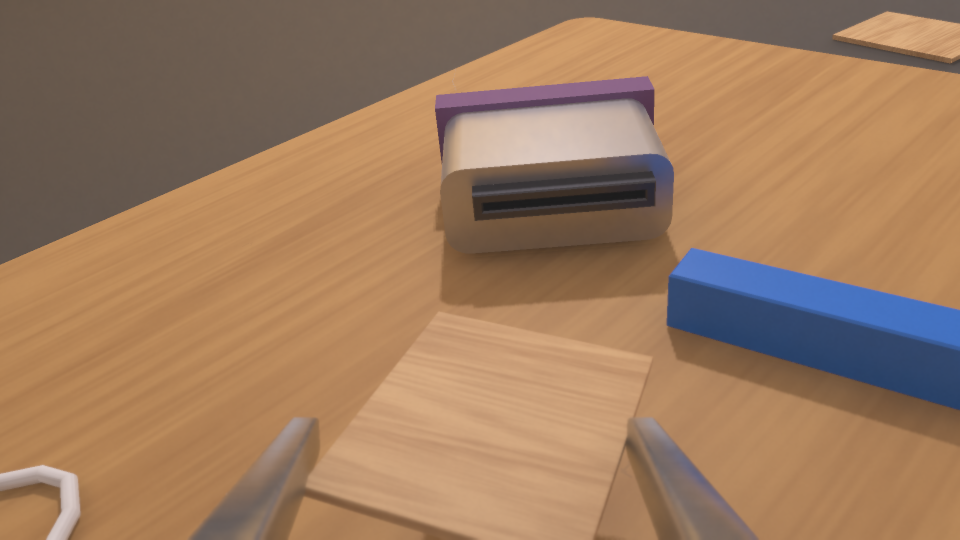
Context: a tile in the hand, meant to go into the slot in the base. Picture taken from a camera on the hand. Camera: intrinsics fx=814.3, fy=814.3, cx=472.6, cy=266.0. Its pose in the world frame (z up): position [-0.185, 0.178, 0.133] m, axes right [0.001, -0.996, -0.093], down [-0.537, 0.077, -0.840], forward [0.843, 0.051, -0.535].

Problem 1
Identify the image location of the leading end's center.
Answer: (541, 337)
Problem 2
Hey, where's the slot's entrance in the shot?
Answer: (564, 201)
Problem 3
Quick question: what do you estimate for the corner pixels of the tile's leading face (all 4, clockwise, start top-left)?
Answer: (439, 310), (653, 356), (651, 365), (439, 319)
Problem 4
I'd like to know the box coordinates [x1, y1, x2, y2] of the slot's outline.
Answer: [482, 191, 645, 212]
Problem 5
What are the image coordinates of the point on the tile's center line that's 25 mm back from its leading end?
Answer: (502, 407)
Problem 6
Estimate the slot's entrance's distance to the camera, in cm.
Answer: 24.0 cm
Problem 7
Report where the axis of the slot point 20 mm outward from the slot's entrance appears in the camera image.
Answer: (570, 236)
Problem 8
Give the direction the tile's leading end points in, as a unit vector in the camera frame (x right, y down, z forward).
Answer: [0.36, -0.45, 0.82]
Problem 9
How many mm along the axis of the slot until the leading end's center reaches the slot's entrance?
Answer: 73.4 mm
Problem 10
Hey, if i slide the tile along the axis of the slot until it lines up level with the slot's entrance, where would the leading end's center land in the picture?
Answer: (523, 181)
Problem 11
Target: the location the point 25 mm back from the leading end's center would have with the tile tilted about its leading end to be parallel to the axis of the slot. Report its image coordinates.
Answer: (550, 419)
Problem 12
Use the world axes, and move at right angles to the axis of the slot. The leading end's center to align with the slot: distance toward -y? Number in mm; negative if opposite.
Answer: 11.4
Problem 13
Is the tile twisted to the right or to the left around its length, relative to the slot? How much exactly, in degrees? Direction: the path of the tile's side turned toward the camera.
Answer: 5° right
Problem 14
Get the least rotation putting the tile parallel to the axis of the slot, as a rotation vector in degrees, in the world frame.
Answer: [0, -5, 21]
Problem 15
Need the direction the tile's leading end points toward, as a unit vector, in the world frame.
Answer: [0.93, -0.35, -0.09]
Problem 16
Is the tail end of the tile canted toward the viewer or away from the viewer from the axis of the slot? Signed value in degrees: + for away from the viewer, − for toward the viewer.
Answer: -7
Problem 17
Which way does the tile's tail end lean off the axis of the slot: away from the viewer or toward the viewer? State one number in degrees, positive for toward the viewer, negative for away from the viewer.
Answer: 7
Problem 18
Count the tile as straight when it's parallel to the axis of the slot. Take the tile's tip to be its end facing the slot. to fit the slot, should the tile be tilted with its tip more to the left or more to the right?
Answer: left
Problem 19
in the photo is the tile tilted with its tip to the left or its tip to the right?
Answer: right
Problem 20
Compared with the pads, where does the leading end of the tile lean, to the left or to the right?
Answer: right
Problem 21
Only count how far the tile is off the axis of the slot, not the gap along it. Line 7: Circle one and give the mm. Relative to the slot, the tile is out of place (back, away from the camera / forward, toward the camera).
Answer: Forward, toward the camera, 8.6 mm
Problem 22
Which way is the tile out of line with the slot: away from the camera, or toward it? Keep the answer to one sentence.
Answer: It is out of line toward the camera.
